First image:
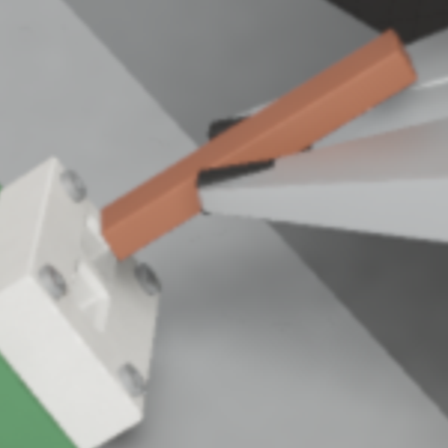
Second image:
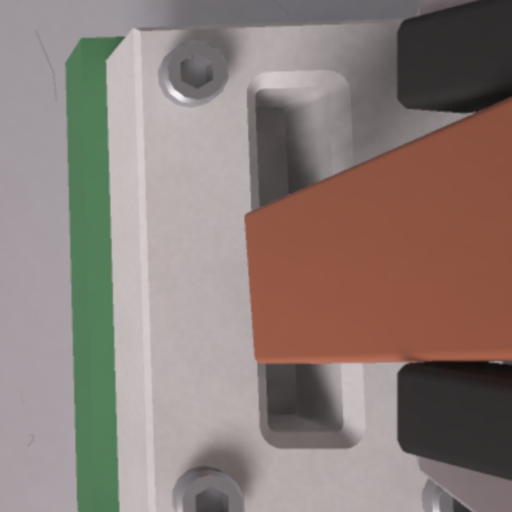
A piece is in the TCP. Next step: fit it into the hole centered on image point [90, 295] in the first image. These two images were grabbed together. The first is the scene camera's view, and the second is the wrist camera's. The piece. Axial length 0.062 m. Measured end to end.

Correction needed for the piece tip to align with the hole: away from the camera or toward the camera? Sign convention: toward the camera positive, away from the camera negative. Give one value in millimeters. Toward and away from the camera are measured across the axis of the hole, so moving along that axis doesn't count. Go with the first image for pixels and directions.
+5.6
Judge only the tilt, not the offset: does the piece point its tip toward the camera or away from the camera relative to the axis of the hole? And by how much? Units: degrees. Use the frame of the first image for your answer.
toward, 8 degrees
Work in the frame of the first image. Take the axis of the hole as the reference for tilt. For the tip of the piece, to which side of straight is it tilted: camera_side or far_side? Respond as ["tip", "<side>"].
["tip", "camera_side"]
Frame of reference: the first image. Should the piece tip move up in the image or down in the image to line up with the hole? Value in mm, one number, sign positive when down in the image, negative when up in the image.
+7.6
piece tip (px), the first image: (108, 236)
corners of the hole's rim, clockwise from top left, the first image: (81, 263), (105, 293), (99, 327), (74, 297)
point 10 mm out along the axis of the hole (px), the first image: (134, 267)
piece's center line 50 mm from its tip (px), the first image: (346, 89)
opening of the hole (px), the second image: (309, 361)
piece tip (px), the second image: (284, 287)
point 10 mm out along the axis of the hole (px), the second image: (364, 374)
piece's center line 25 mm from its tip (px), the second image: (488, 244)
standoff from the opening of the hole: 7.3 mm
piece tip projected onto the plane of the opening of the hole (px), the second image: (251, 285)
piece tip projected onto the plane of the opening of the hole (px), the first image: (76, 256)
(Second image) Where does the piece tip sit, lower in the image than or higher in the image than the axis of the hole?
higher
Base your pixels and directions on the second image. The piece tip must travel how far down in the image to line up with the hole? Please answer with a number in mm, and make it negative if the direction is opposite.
+6.8
